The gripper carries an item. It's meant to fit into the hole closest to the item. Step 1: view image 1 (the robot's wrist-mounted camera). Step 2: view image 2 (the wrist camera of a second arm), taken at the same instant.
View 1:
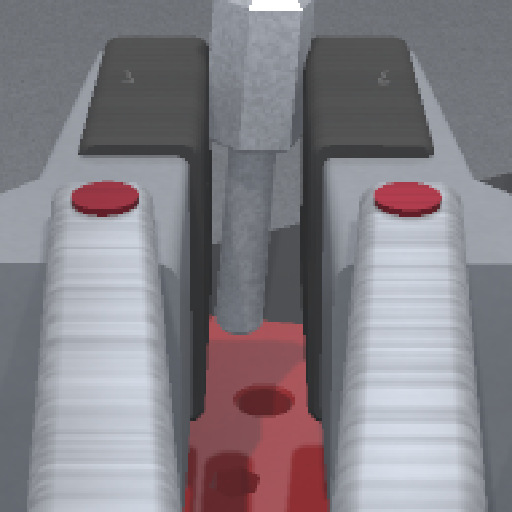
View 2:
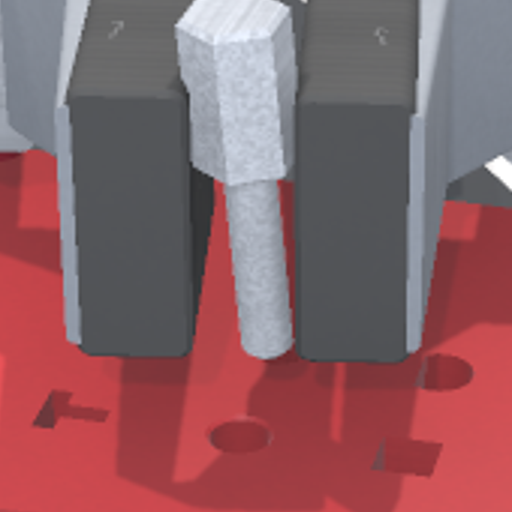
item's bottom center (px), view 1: (238, 328)
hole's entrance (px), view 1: (264, 400)
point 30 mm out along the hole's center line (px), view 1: (264, 97)
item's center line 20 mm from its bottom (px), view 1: (254, 120)
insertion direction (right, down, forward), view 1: [0.00, 0.95, 0.31]
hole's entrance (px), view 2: (239, 434)
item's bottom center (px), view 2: (268, 348)
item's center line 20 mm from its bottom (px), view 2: (246, 142)
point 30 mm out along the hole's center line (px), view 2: (234, 119)
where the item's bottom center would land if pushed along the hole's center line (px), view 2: (268, 428)
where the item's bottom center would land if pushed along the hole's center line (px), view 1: (238, 405)
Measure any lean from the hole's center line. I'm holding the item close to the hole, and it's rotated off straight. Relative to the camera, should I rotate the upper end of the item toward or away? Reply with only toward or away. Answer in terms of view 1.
toward
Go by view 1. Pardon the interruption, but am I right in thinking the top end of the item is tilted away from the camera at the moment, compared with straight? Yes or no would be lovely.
Yes
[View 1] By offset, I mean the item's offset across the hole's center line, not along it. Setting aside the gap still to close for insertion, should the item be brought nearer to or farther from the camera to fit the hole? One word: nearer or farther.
farther
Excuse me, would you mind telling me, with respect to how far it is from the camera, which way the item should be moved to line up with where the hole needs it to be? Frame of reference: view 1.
Farther from the camera
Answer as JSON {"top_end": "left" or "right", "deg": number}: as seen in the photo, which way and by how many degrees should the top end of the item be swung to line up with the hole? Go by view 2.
{"top_end": "right", "deg": 4.5}
